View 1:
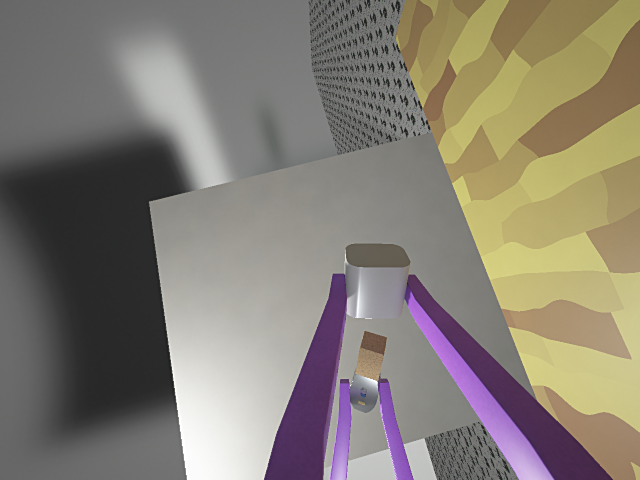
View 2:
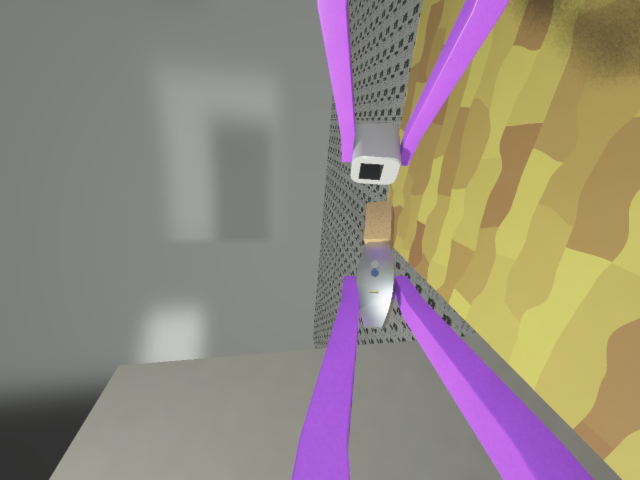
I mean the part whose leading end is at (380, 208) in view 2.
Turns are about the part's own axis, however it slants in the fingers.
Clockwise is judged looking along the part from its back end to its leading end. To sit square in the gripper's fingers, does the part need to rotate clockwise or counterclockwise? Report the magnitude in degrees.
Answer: clockwise, 17°
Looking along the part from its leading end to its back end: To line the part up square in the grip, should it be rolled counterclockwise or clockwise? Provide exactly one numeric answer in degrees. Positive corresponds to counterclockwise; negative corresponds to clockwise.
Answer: 17
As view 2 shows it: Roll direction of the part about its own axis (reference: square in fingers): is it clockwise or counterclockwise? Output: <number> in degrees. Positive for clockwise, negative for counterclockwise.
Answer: -17
